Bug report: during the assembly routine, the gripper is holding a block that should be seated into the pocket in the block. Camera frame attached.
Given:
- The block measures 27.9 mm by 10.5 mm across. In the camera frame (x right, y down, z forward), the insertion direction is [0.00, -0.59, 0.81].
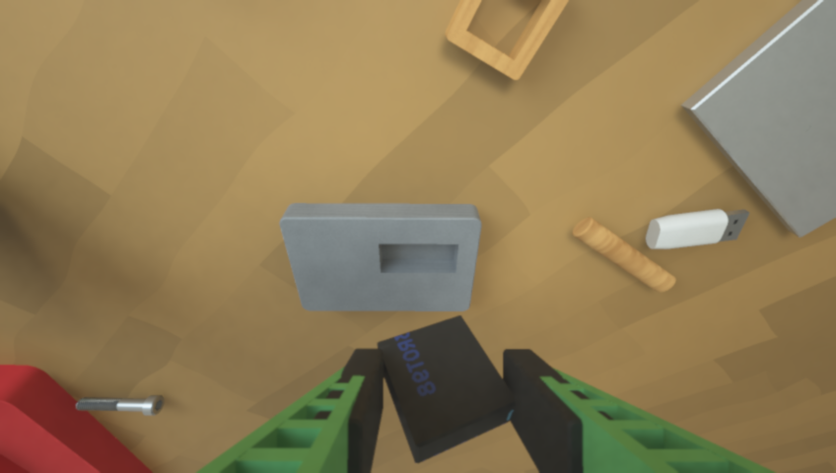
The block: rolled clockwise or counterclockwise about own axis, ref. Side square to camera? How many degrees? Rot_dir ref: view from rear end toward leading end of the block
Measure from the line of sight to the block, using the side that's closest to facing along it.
17° clockwise
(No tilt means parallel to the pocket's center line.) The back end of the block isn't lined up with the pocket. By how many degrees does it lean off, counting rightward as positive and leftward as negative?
+22°
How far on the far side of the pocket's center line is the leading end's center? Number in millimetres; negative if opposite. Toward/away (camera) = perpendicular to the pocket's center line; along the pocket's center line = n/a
-5.4
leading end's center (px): (419, 337)
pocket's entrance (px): (418, 258)
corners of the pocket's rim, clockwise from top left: (378, 243), (458, 244), (455, 273), (380, 272)
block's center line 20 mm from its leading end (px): (447, 393)
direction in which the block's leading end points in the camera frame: [-0.38, -0.57, 0.73]
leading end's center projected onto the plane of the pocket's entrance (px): (418, 249)
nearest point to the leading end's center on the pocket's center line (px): (419, 347)
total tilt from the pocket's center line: 22°
